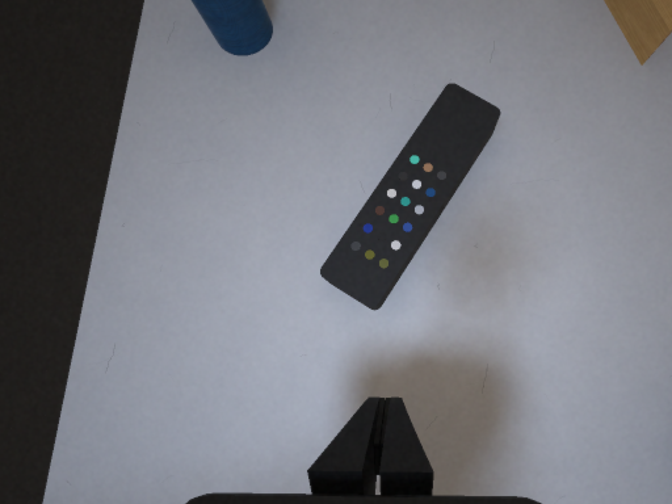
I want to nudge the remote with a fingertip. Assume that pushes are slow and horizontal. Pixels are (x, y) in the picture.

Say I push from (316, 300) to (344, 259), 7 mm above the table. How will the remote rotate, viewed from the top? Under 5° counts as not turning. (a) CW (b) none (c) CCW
b
